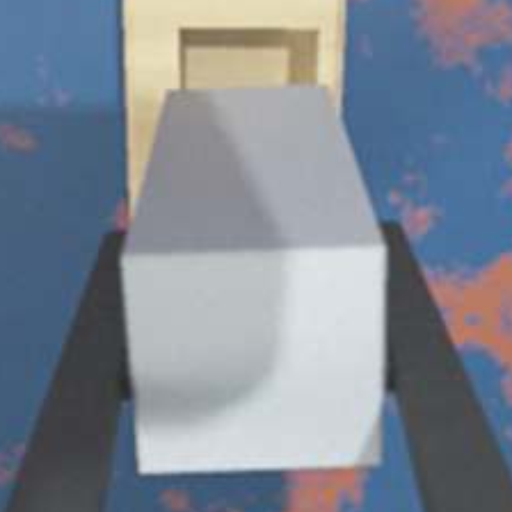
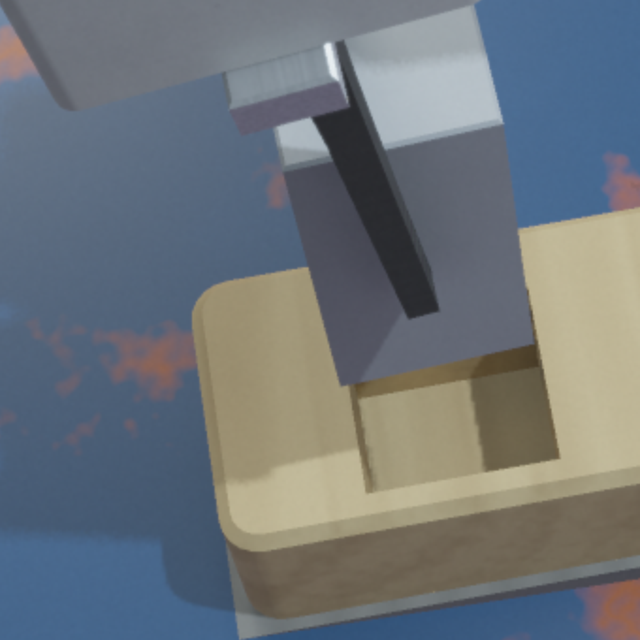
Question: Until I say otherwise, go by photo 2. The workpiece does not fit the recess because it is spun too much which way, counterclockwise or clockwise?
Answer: counterclockwise
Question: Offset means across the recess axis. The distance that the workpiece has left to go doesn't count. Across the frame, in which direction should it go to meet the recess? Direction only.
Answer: right
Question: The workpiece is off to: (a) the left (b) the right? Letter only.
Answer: a
